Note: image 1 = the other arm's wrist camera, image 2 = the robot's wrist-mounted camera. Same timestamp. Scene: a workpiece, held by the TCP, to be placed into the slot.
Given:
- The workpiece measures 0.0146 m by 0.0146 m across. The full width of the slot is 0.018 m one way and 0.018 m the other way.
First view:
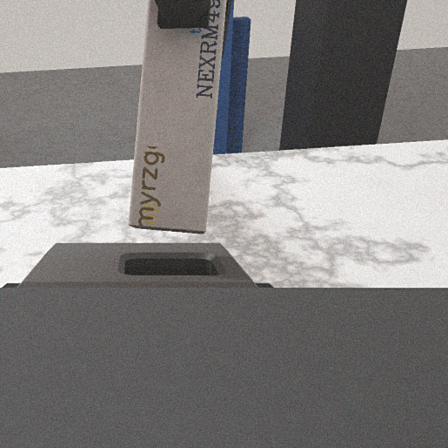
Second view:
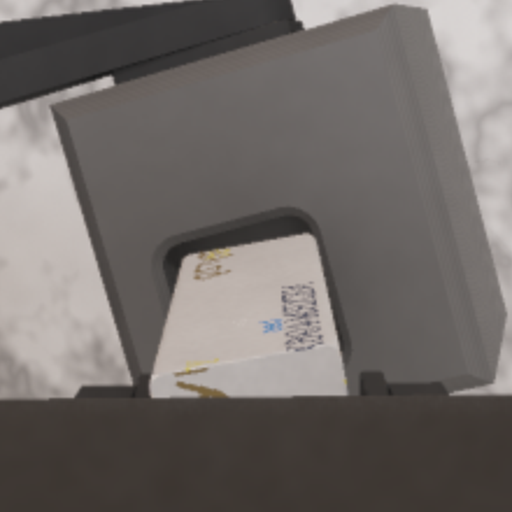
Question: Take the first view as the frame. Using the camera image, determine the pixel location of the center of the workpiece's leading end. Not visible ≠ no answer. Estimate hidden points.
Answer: (167, 230)
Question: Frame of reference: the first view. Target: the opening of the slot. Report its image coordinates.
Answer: (170, 262)
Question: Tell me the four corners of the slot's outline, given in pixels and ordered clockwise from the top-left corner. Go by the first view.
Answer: (125, 253), (209, 253), (223, 273), (123, 273)
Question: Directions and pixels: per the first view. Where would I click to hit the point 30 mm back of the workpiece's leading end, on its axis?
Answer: (181, 79)
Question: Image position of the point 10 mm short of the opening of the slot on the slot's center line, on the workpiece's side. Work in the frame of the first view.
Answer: (170, 212)
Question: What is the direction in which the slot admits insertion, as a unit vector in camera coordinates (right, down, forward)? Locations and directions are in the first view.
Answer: [0.00, 0.98, 0.20]
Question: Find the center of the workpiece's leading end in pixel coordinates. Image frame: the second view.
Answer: (259, 309)
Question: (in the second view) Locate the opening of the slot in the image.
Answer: (250, 307)
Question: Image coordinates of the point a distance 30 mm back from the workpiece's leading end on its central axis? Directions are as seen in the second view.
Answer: (259, 387)
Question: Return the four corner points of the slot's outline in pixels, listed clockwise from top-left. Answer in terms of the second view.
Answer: (154, 250), (304, 210), (347, 365), (198, 400)
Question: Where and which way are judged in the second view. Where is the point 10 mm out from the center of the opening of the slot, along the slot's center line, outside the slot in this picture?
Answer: (230, 325)
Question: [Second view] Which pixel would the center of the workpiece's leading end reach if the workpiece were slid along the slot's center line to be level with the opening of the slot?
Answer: (270, 299)
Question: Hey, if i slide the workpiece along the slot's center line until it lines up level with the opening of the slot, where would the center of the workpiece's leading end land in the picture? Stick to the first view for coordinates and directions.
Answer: (167, 260)
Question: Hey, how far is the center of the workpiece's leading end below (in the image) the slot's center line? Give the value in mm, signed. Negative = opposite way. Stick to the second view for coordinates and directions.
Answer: -1.1
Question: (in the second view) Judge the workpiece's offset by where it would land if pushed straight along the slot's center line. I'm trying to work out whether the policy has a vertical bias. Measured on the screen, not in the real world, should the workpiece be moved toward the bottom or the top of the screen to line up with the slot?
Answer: Bottom
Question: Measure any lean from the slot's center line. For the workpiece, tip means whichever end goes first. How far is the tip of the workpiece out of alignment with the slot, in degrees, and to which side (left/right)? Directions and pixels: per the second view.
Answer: 12 degrees, left
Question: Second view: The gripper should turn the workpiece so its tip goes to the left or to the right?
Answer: So the tip goes to the right.
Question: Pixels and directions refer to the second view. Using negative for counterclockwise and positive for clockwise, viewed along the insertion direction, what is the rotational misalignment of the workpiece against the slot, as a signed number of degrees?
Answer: +6°
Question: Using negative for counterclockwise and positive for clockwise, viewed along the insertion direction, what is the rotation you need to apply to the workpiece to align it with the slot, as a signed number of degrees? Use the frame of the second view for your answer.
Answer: -6°
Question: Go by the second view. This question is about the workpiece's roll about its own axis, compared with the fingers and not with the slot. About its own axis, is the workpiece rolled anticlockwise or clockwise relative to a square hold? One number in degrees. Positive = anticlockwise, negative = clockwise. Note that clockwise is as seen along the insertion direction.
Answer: 10
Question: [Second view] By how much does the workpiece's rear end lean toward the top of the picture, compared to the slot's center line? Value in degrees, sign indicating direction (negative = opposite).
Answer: -2
